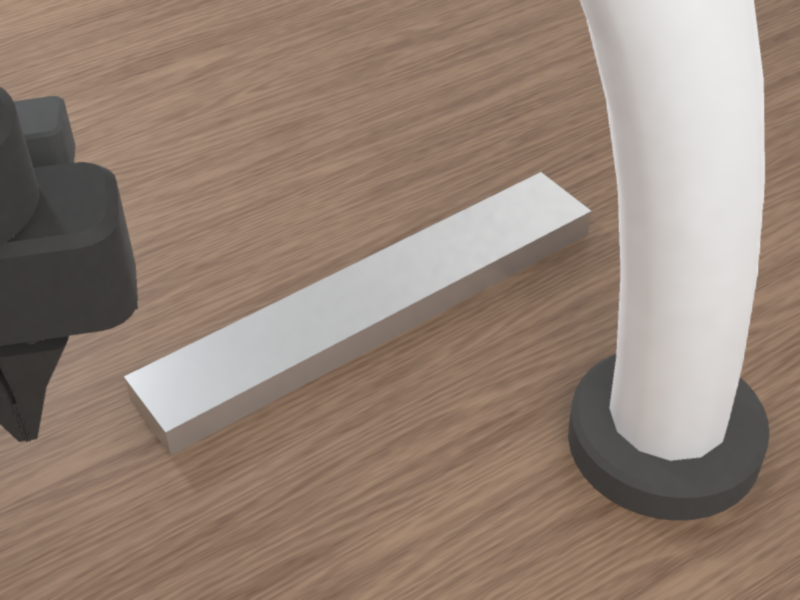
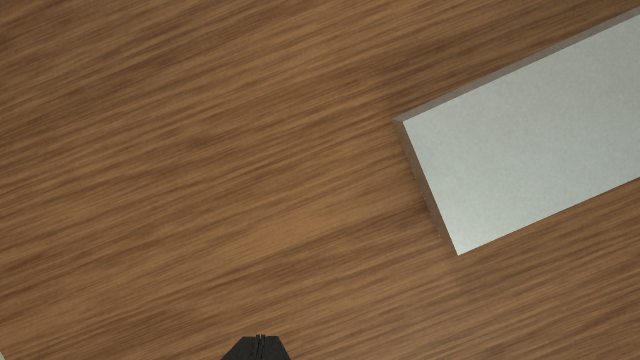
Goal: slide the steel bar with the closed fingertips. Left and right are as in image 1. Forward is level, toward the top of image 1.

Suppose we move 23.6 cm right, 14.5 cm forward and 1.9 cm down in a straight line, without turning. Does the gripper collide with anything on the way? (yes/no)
no
